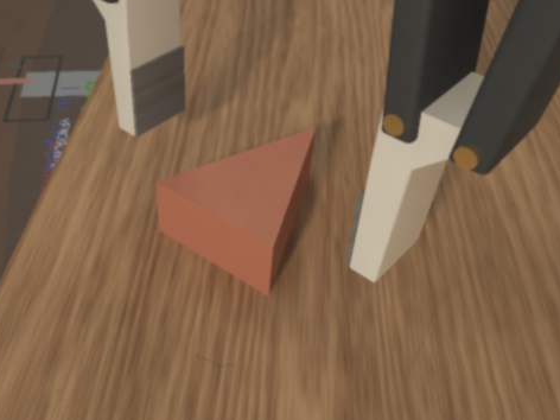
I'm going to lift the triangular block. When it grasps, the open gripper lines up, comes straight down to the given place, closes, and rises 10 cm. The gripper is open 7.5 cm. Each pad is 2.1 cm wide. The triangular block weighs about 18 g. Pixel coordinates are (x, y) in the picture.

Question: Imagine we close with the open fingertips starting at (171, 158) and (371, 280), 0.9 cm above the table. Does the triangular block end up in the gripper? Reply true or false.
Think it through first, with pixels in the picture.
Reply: Way in: clear.
The fingers overlap it by 1.0 cm from their tips.
Width at the pads: 3.4 cm
Once gripped, the pads press on it about 20° from head-on.
Weight: about 18 g
Center of mass: (248, 205), 0.0 cm horizontally from the middle of where it's gripped
The pads can hold that.
Answer: true
